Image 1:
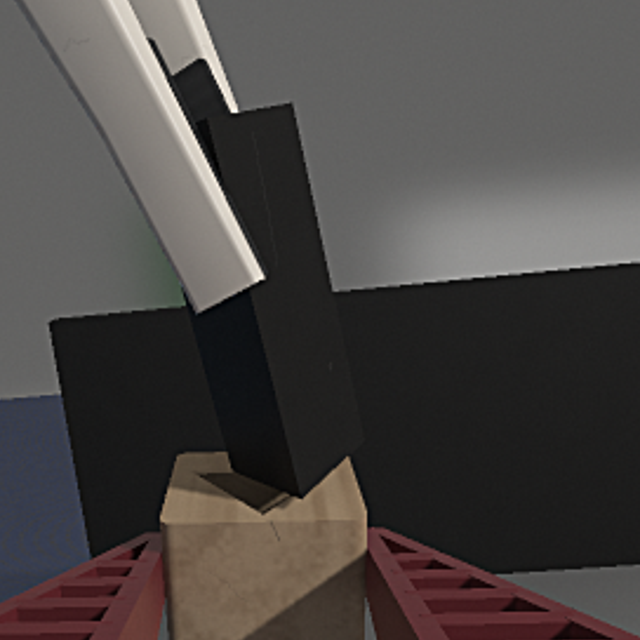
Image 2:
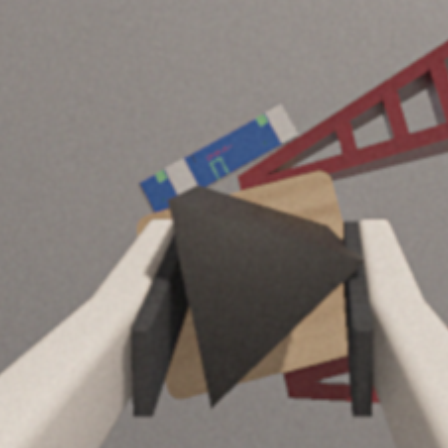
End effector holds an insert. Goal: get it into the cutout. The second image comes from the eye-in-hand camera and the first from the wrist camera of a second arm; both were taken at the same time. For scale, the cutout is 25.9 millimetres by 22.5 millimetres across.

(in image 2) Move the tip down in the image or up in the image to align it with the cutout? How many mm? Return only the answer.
6.7 mm down

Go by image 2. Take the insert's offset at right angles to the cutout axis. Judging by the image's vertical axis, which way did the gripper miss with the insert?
Up

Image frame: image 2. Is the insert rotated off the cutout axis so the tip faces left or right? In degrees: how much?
4 degrees left

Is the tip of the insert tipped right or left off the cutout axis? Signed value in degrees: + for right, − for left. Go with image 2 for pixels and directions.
-4

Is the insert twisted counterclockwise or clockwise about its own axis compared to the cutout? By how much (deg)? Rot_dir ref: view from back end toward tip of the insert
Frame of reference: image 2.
1 degree clockwise

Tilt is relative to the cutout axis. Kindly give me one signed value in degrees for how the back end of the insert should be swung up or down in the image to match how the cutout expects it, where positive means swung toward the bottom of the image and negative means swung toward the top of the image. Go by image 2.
-12°

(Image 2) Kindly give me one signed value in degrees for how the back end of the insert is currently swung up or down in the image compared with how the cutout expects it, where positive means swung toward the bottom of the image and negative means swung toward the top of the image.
+12°
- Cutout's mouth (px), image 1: (262, 482)
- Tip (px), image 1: (298, 469)
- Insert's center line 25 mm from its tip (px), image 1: (265, 333)
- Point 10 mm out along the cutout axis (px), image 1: (261, 429)
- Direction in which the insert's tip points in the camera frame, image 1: [0.25, 0.90, 0.35]
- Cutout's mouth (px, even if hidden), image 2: (252, 281)
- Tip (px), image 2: (250, 243)
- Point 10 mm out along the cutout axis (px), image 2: (248, 276)
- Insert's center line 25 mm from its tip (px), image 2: (249, 258)
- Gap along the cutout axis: 2.8 mm
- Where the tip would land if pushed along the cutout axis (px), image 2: (251, 244)
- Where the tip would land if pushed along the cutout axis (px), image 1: (299, 484)

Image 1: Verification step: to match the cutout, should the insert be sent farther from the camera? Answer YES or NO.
YES

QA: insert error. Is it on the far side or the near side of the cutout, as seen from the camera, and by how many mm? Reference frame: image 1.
Near side, 1.2 mm

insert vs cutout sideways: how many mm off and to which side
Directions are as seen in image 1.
6.6 mm, right
